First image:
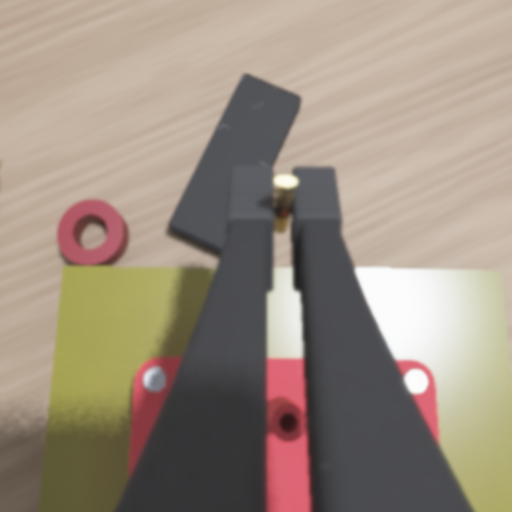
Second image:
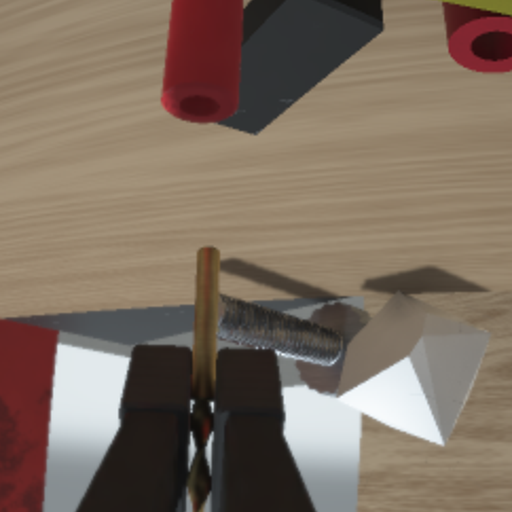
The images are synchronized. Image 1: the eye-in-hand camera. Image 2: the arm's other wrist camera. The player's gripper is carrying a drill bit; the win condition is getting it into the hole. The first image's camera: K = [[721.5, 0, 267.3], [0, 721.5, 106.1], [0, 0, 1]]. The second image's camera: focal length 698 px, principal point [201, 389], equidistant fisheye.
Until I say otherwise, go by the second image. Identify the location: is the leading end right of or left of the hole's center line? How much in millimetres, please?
Right, 2.3 mm
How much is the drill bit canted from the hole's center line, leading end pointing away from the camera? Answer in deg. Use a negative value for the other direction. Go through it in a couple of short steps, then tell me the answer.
If it were straight, the drill bit would be seen about 70° from end-on
It's seen about 68° from end-on
Its tail end leans 70 - 68 = 2° toward the camera, so its leading end points away from the camera
Answer: 2
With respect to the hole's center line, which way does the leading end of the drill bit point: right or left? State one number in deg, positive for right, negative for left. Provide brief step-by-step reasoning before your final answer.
Leading end at [208, 249]
30 mm back along its center line: [200, 450]
If it were straight, that would be at [195, 450]
The difference has a component of 4.9 px right
At about 7.1 px/mm, that's 4.9 / 7.1 = 0.7 mm
Its tail end leans asin(0.7 / 30) = 1° that way, so its leading end points left
Answer: -1
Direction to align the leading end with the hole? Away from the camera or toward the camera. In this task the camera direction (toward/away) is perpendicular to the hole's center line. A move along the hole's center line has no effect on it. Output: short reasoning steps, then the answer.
Leading end at [208, 249], hole at [199, 106]
Gap along the axis ≈ 0.2 mm
Pushed straight in, it lands at [208, 248]
Its miss has a component of 135.4 px away from the camera
Scale that way ≈ 3.36 px/mm
Offset = 135.4 / 3.36 = 40.3 mm
Answer: Toward
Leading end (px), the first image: [280, 226]
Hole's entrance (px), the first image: [288, 422]
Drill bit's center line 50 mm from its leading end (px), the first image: [285, 182]
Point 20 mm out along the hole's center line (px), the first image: [294, 431]
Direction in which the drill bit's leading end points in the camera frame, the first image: [0.00, 0.30, 0.95]
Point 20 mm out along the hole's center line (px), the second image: [184, 304]
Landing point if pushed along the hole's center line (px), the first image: [280, 226]
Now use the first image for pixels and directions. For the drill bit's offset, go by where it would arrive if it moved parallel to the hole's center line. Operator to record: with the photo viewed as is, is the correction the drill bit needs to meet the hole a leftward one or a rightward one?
Rightward
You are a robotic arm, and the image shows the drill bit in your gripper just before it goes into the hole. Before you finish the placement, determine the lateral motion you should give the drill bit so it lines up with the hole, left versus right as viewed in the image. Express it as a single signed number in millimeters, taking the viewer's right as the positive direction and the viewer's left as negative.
+1.5 mm
